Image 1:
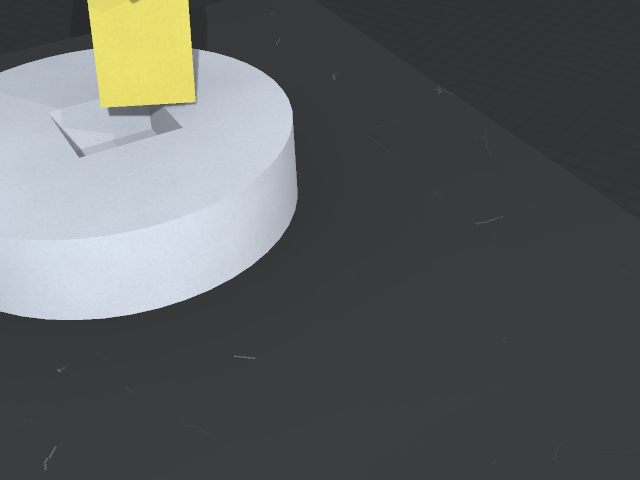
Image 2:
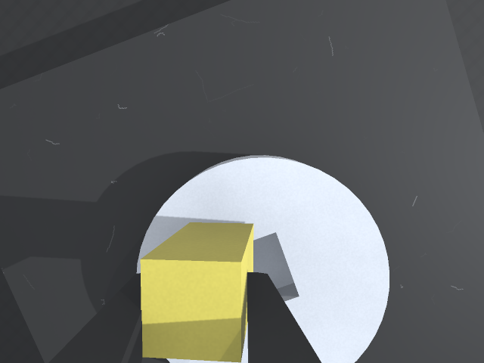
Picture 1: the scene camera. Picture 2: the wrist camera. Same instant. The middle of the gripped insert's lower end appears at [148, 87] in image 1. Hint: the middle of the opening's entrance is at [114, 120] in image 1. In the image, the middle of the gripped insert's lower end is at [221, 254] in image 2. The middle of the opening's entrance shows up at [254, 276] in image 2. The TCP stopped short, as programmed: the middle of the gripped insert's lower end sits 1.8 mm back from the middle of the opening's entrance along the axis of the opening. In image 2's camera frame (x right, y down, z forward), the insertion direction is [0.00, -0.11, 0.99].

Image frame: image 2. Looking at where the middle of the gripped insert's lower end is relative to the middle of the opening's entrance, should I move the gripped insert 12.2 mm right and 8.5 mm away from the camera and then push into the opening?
Not yet. Swing the gripped insert's tail end 5° right and 3° away from the camera, pivoting on its tip. Turn it 20° counterclockwise, as seen from its tail end. Then make that move, and push it straight in.
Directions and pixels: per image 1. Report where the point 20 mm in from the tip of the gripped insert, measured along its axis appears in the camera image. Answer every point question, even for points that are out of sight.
[141, 10]
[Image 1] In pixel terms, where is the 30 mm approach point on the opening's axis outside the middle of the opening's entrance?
[92, 3]
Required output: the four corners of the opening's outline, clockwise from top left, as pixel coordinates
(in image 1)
[47, 112], [145, 86], [182, 127], [79, 157]
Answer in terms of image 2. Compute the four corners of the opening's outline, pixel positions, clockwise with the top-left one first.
[209, 256], [275, 232], [299, 296], [233, 319]
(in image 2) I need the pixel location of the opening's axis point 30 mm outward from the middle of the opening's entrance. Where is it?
[258, 317]
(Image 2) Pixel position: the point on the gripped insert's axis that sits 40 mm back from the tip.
[197, 298]
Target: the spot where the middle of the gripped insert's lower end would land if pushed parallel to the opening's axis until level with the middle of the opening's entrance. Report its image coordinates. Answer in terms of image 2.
[221, 253]
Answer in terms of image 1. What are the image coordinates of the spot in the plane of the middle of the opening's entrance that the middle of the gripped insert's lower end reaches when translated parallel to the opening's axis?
[149, 94]
